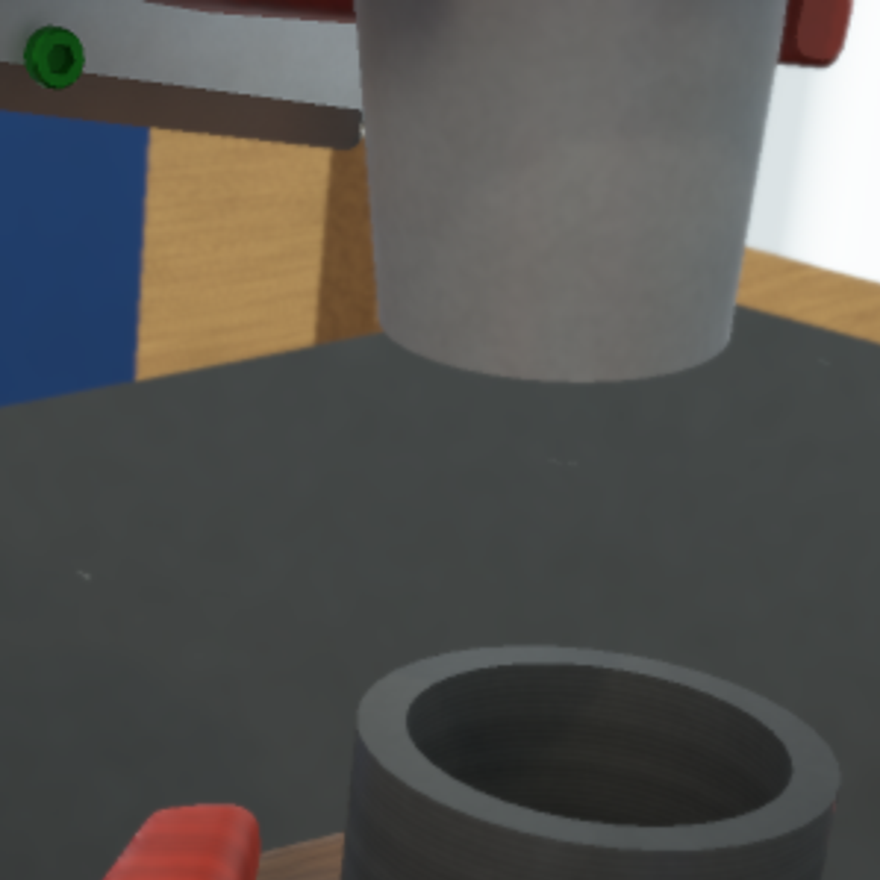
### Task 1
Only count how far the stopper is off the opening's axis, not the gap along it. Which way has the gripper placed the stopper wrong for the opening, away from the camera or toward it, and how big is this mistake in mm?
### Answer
Away from the camera, 3 mm.

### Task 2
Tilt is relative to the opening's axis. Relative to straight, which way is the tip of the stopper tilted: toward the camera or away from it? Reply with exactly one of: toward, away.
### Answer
away

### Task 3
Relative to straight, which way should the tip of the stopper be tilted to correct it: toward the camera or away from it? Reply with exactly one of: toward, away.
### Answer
toward

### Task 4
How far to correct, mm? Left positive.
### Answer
-6 mm

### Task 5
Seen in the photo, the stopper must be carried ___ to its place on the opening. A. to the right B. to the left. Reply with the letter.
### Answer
A

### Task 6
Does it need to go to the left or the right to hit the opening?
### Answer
right

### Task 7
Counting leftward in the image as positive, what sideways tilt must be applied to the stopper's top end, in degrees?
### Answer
-4°
